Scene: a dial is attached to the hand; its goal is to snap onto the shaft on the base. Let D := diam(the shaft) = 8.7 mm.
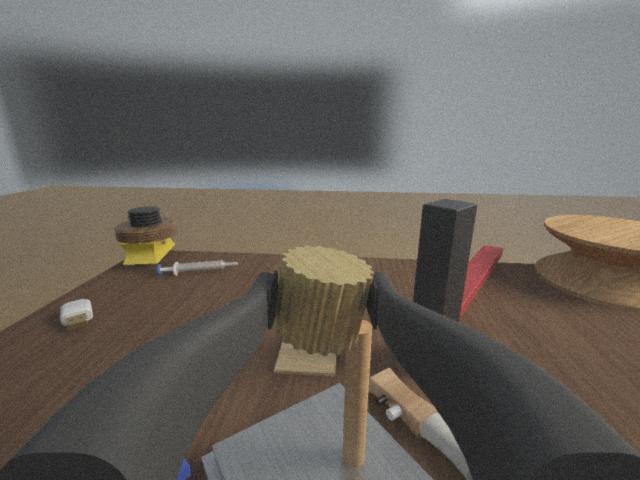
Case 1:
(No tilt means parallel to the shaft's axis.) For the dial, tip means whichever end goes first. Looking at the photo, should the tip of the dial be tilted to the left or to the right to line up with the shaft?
To the right.
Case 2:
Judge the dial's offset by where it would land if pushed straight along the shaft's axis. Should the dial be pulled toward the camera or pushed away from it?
pushed
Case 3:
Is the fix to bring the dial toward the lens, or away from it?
Away from the lens, 5.2 mm.
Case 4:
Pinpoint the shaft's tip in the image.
[359, 326]
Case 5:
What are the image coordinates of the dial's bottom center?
[315, 327]
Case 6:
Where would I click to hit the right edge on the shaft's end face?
[372, 326]
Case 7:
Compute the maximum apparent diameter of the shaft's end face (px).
26 px
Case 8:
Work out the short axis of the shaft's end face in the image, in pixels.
14 px
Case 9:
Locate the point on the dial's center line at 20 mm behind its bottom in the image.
[326, 271]
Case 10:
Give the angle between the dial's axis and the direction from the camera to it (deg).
57°
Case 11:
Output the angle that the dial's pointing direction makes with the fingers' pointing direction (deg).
83°
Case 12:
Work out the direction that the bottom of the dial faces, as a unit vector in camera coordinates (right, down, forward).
[-0.17, 0.93, 0.32]
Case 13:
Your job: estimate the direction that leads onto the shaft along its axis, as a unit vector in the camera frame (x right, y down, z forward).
[0.00, 0.95, 0.32]
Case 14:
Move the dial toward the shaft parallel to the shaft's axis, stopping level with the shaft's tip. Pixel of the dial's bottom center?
[315, 333]
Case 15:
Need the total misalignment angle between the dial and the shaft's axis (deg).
10°
